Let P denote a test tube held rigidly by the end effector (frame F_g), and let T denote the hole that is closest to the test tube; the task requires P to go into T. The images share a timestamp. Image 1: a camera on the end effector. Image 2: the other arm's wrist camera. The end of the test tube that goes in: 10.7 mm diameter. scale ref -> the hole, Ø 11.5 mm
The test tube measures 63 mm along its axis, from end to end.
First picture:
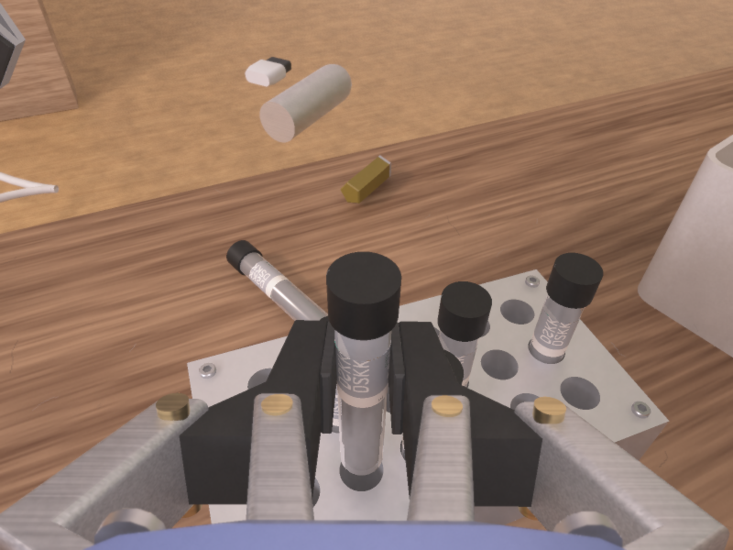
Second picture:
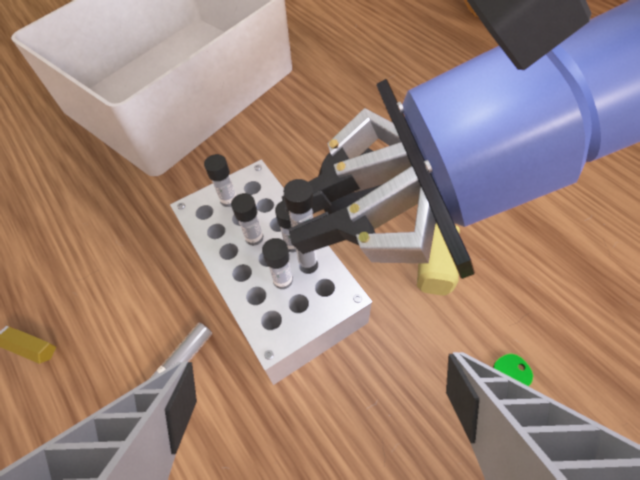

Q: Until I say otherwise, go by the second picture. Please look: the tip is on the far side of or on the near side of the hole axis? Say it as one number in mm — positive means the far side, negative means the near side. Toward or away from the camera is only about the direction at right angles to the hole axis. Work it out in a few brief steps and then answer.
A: The second picture: tip at [307, 260], hole at [308, 265]
The first picture: tip at [361, 456], hole at [361, 469]
Let g be the gap along the axis, d the offset away from the second picture's camera, and s the offset to the right in the second picture
s ≈ -0.3 mm
In the second picture it looks 3.0 mm out along the axis: 0.47 g + 0.88 d = 3.0
In the first picture it looks 0.0 mm across the axis (right is positive): 1.0 d - 0.08 s = 0.0
Solving: g = 6.4 mm, d = 0.0 mm
=> 0.0
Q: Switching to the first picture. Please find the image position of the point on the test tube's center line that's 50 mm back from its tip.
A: [363, 326]
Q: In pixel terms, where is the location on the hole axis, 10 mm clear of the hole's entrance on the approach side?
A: [361, 450]
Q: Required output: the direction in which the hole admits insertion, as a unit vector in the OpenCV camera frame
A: [-0.02, 0.73, 0.69]
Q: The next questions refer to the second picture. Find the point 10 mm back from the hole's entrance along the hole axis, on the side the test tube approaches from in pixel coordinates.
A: [307, 256]
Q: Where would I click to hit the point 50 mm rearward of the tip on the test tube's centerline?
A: [300, 207]
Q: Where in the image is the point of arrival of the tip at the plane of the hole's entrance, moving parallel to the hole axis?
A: [308, 265]
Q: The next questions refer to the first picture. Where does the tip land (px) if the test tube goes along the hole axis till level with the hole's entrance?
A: [361, 468]
